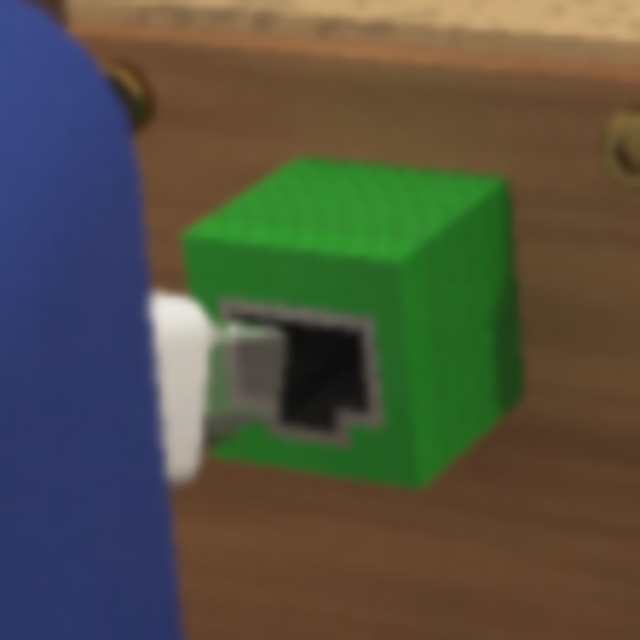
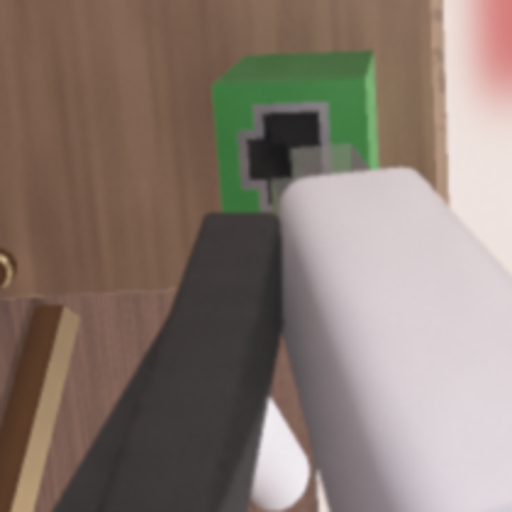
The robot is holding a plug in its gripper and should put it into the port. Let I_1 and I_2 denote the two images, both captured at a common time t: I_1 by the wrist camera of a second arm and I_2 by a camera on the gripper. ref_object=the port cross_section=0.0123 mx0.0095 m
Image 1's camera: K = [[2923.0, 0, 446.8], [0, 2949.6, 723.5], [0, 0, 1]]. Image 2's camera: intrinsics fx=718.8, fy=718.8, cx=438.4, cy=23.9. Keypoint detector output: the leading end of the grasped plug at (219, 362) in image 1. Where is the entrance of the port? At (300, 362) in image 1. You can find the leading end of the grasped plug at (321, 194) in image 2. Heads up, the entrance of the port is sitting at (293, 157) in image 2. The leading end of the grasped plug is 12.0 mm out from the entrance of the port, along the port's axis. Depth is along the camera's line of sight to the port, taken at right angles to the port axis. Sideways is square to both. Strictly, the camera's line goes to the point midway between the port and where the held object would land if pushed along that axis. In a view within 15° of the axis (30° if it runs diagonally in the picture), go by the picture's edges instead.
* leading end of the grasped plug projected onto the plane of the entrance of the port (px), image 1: (298, 304)
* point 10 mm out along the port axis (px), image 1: (236, 412)
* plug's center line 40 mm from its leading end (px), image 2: (449, 439)
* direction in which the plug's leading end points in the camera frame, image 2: [-0.35, -0.16, 0.93]

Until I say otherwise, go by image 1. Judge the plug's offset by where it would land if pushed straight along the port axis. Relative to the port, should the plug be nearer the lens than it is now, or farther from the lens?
Farther

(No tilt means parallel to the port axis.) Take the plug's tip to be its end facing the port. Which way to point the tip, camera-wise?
Toward the camera.

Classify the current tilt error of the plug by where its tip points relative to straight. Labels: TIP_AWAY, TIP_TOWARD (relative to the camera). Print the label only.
TIP_AWAY
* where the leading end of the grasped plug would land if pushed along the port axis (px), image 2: (332, 158)

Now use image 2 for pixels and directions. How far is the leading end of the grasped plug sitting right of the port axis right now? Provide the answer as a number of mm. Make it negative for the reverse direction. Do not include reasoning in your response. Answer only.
5

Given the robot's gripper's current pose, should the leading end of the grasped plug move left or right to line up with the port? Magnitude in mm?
left, 5 mm
